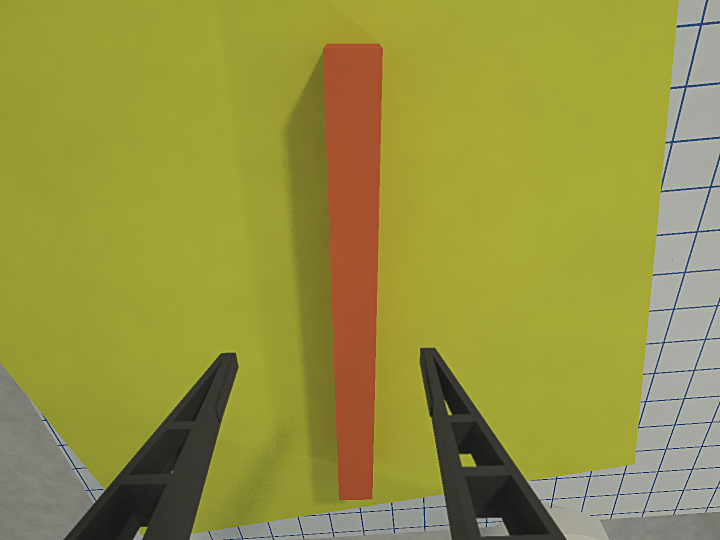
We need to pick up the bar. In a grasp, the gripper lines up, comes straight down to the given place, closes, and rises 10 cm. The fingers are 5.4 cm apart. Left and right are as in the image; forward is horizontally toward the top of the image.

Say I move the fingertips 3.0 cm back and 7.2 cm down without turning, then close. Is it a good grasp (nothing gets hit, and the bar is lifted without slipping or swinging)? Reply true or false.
true

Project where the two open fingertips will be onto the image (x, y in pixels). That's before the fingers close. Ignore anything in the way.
(279, 306) and (395, 303)

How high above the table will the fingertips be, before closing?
0.9 cm
